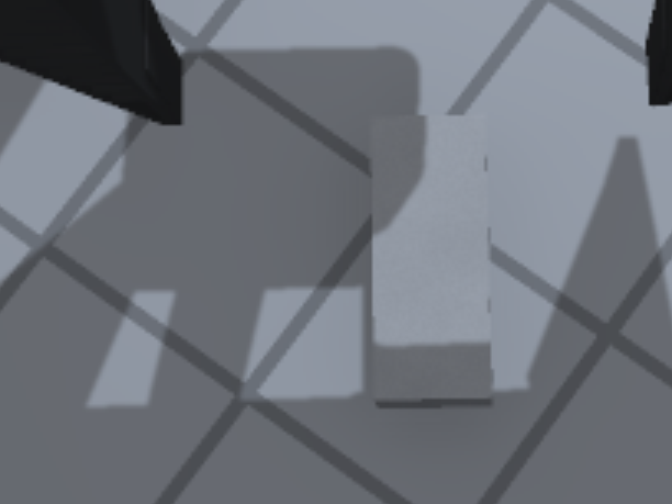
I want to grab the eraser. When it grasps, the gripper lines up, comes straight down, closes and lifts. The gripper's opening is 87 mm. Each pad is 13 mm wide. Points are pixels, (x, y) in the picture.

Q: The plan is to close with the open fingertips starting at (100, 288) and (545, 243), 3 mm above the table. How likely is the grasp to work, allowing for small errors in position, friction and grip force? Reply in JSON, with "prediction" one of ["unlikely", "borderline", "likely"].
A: {"prediction": "likely"}
